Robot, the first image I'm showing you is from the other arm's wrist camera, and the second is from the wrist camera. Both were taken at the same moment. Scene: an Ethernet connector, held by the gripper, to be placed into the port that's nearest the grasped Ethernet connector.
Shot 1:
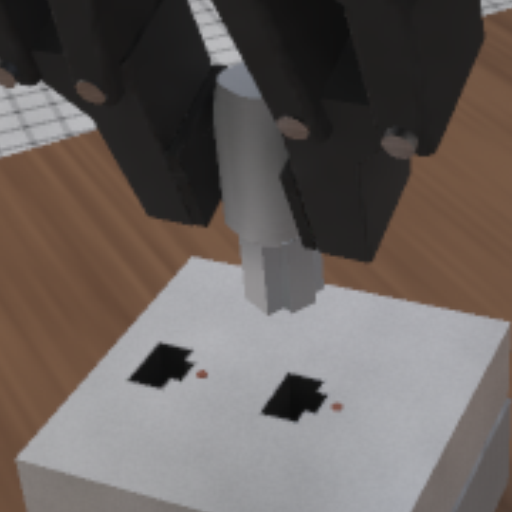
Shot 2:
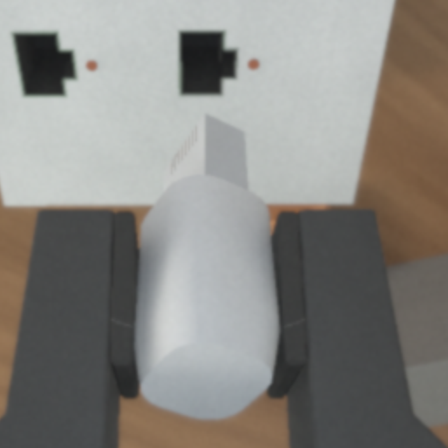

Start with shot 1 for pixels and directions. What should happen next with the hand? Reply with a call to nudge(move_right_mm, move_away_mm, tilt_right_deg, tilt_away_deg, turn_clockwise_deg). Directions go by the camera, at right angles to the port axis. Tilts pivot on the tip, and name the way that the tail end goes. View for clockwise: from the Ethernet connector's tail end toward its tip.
nudge(0.0, -0.1, 1, 0, -30)
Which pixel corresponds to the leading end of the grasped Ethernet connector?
(285, 295)
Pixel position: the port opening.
(292, 397)
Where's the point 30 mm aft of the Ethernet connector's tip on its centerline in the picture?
(271, 137)
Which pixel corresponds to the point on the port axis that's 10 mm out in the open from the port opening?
(289, 352)
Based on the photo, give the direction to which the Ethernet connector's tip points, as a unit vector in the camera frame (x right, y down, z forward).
[0.07, 0.82, 0.56]
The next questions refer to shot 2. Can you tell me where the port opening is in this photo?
(201, 64)
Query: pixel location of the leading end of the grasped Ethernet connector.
(203, 149)
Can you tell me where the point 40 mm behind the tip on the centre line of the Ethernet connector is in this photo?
(205, 378)
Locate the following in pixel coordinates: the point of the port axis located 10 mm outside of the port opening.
(202, 100)
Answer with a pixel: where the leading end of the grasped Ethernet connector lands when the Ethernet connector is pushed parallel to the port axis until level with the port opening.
(201, 63)
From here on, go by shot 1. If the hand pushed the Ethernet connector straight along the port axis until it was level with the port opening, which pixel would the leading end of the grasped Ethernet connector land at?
(292, 397)
